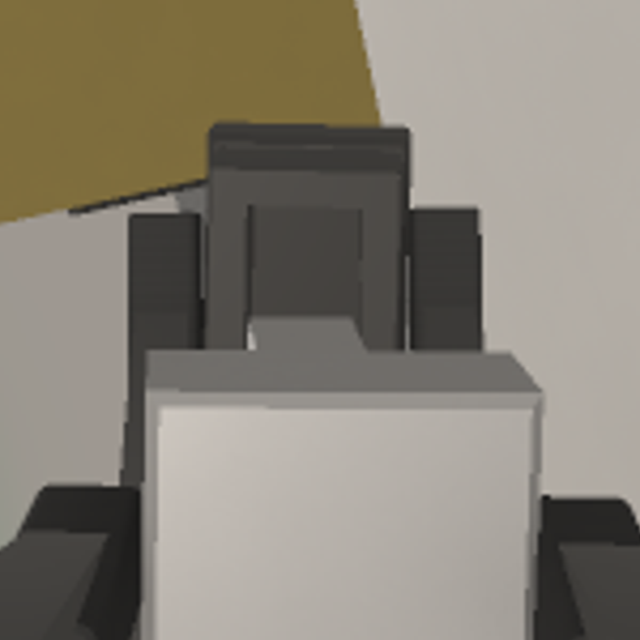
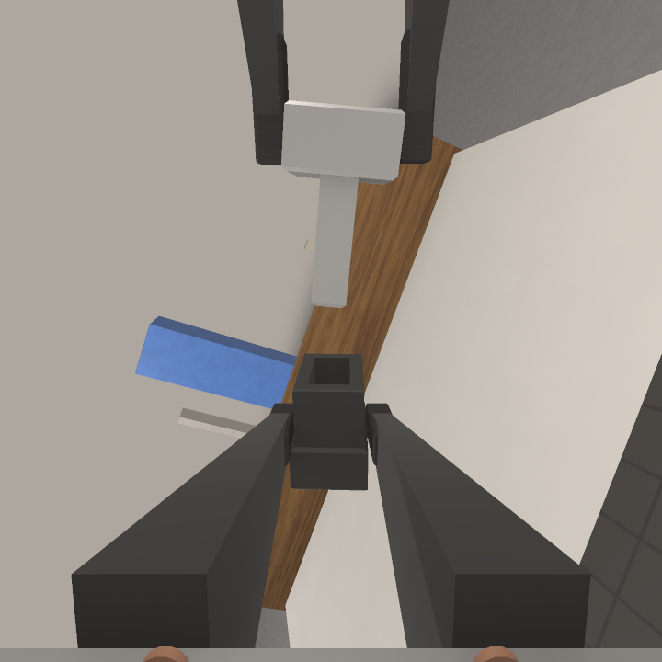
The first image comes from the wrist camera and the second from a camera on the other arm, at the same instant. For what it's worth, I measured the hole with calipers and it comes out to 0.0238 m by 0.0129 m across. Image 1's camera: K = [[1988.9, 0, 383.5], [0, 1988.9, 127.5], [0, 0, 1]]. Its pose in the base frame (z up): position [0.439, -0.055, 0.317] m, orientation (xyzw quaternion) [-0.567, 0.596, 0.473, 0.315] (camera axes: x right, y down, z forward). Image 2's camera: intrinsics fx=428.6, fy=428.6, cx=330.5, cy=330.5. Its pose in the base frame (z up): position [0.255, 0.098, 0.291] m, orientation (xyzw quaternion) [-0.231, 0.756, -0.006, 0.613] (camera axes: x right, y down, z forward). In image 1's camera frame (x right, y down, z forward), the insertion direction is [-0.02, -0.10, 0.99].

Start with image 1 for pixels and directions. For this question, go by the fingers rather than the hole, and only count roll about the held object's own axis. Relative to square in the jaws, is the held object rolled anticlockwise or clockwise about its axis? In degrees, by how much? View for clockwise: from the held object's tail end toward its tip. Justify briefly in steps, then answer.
Across its tip, its midline runs from (258, 418) to (334, 419)
Square in the fingers, that would run from (258, 418) to (334, 419)
So it's rolled about 0°
Answer: 0°
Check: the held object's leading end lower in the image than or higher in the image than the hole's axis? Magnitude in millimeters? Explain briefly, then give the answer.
Tip at (296, 418), hole at (302, 313)
Gap along the axis ≈ 25.3 mm
Pushed straight in, it lands at (302, 363)
Its miss has a component of 49.9 px toward the bottom of the picture
Scale that way ≈ 8.85 px/mm
Offset = 49.9 / 8.85 = 5.6 mm
Answer: Lower, 5.6 mm
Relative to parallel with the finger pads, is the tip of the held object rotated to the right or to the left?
Left
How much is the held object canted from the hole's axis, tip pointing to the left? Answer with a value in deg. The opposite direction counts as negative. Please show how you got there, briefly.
Tip at (296, 418)
50 mm back along its center line: (341, 585)
If it were straight, that would be at (277, 585)
The difference has a component of 63.4 px to the right
At about 13.56 px/mm, that's 63.4 / 13.56 = 4.7 mm
Its tail end leans asin(4.7 / 50) = 5° that way, so its tip points to the left
Answer: 5
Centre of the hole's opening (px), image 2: (330, 369)
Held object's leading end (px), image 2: (329, 299)
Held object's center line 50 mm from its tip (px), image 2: (345, 120)
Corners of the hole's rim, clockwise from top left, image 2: (314, 357), (350, 357), (349, 384), (308, 384)
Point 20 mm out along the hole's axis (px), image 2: (330, 312)
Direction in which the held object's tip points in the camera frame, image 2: [-0.09, 0.95, 0.29]
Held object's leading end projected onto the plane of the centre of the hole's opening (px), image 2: (330, 376)
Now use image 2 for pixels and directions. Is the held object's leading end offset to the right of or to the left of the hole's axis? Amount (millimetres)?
Left, 0.1 mm
